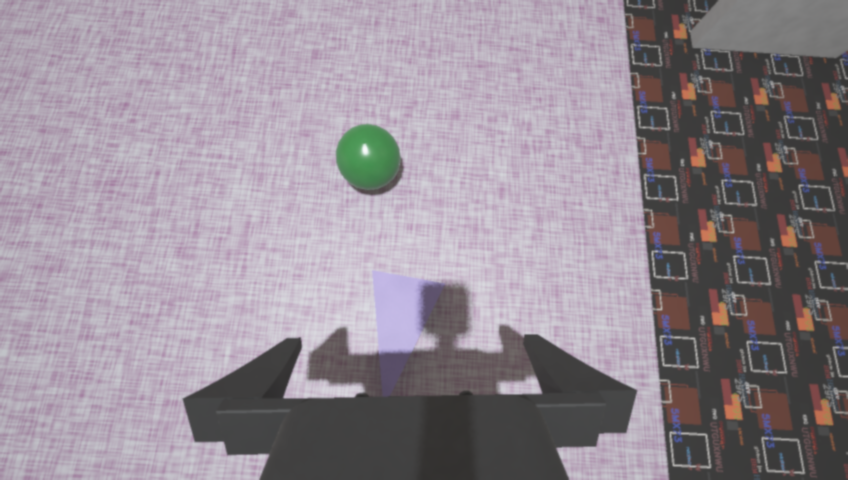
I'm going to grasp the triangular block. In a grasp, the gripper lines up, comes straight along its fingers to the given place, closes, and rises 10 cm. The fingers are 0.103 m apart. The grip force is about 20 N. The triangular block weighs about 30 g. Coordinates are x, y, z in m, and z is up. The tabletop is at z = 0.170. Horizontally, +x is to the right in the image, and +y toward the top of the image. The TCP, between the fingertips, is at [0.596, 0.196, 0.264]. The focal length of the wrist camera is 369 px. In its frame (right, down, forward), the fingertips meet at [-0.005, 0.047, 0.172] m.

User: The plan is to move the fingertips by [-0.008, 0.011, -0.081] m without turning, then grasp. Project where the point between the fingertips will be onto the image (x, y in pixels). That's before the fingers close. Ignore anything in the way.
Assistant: [402, 322]

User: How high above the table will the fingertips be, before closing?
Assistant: 0.013 m

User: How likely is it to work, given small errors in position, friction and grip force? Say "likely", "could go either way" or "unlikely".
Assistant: unlikely
